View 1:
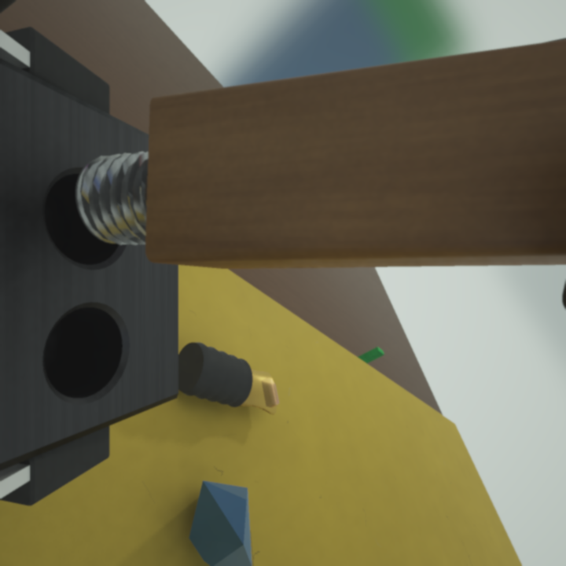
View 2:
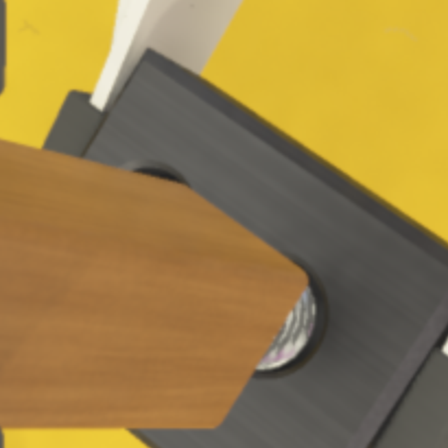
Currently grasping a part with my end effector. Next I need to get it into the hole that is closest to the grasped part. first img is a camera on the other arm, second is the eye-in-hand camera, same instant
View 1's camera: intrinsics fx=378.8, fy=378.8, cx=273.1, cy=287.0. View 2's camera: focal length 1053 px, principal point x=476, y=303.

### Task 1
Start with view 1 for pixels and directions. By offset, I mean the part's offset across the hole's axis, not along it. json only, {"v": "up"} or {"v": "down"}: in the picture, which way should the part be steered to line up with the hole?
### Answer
{"v": "down"}
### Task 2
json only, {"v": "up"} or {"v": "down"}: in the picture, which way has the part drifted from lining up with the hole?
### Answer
{"v": "up"}
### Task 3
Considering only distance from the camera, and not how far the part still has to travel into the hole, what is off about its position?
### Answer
It is too close to the camera
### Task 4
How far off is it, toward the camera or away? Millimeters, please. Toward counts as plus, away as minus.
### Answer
+0.6 mm
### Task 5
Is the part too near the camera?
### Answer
Yes
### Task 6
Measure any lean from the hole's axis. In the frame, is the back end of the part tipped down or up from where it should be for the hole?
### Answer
down
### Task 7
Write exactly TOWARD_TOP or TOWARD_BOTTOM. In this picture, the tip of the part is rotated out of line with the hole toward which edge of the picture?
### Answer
TOWARD_TOP
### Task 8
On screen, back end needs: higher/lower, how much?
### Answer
Higher, 3°
